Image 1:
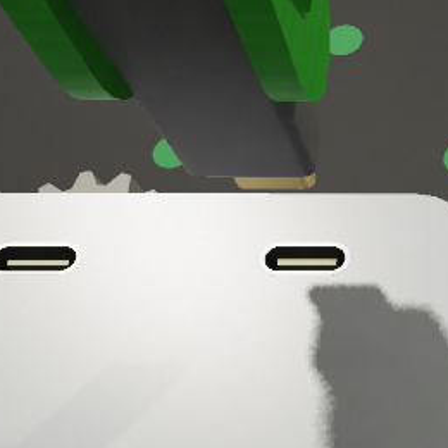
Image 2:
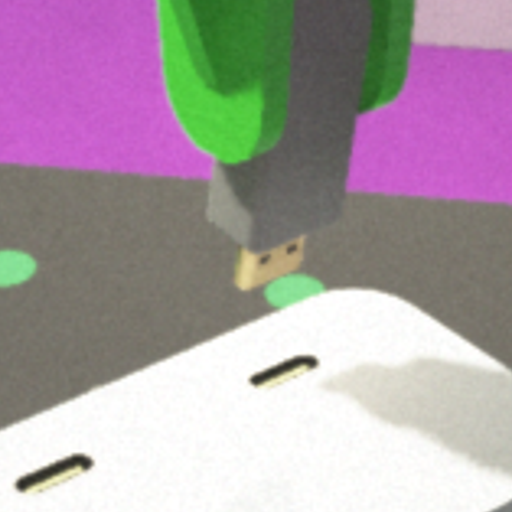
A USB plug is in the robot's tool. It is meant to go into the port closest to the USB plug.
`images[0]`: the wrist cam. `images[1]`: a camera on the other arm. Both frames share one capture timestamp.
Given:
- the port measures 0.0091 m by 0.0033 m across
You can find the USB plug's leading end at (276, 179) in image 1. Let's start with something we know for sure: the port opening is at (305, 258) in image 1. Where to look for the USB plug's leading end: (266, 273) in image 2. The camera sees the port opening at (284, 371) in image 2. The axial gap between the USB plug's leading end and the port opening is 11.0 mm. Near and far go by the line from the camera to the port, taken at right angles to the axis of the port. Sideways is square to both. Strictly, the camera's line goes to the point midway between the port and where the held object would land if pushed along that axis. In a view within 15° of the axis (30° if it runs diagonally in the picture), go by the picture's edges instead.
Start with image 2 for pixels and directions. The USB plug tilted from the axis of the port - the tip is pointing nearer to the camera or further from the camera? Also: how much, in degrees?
Further, 4 deg
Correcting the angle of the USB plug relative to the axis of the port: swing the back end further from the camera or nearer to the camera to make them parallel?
Further
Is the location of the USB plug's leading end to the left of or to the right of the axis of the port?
Left
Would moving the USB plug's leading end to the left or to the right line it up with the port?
Right
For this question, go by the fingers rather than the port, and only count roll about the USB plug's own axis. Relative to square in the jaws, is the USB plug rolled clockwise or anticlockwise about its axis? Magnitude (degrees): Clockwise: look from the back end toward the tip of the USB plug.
0 deg
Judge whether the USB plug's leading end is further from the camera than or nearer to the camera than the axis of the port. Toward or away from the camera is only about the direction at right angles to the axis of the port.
Further
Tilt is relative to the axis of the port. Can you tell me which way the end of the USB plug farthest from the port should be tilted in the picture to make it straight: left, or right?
Left
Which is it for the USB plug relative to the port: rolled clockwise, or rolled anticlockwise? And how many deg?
0 deg
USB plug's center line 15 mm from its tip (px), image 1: (230, 95)
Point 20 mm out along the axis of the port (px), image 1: (254, 148)
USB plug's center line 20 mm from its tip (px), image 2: (288, 114)
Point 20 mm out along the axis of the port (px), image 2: (293, 209)
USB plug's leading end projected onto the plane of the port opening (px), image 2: (262, 361)
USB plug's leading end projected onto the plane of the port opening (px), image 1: (302, 237)
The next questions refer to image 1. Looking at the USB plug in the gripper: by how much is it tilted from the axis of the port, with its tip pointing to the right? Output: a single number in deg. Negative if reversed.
+3
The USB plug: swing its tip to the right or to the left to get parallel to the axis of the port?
Left
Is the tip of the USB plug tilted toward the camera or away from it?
away
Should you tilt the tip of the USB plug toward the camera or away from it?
toward
